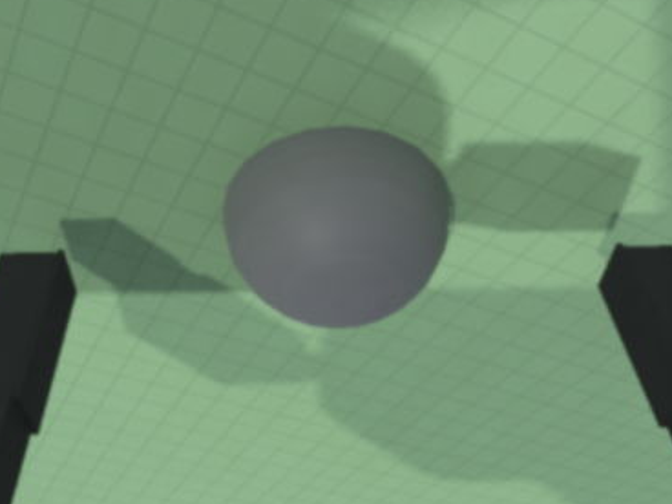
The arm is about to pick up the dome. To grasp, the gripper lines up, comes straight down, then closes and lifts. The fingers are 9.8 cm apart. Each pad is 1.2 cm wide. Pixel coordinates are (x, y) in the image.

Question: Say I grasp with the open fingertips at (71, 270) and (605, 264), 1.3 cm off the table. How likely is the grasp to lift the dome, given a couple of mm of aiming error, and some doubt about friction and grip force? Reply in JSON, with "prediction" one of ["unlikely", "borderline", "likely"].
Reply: {"prediction": "borderline"}
